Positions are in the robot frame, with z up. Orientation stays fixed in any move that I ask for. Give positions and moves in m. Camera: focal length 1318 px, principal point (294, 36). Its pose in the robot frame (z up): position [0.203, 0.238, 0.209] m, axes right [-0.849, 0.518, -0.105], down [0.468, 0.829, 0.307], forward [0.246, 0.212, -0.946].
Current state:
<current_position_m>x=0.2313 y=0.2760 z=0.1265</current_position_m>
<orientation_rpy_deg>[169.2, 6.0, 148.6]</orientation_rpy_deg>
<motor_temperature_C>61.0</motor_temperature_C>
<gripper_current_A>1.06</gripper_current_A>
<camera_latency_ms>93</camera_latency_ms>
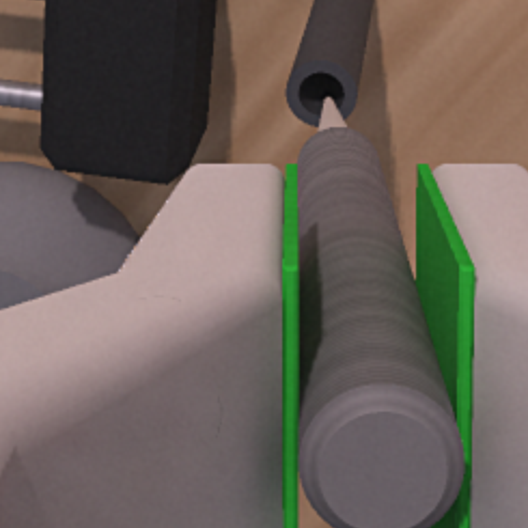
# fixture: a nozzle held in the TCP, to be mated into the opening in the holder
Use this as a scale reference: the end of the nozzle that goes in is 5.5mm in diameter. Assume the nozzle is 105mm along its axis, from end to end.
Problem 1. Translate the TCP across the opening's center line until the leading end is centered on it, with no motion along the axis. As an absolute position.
x=0.2320 y=0.2751 z=0.1265
